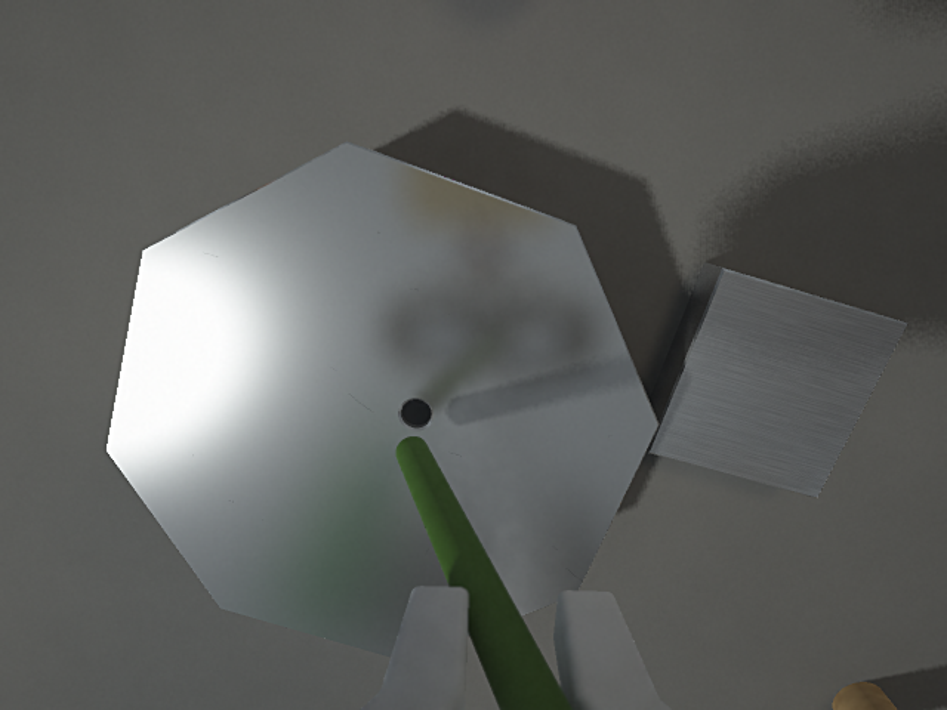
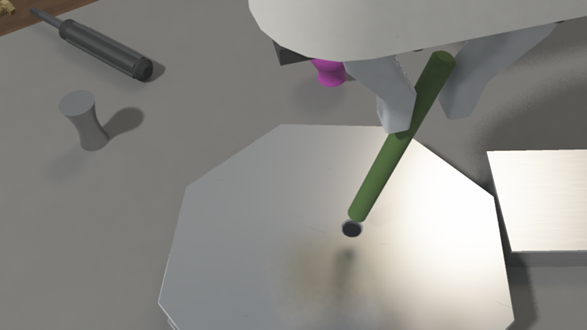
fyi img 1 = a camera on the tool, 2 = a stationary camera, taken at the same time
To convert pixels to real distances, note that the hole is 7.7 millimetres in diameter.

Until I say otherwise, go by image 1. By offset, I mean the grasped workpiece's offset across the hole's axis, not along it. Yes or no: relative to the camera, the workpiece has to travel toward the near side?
Yes
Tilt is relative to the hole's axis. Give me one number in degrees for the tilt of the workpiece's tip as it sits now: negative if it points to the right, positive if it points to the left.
+18°
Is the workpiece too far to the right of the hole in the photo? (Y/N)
Y
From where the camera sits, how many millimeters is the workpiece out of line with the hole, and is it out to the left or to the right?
0.9 mm, to the right
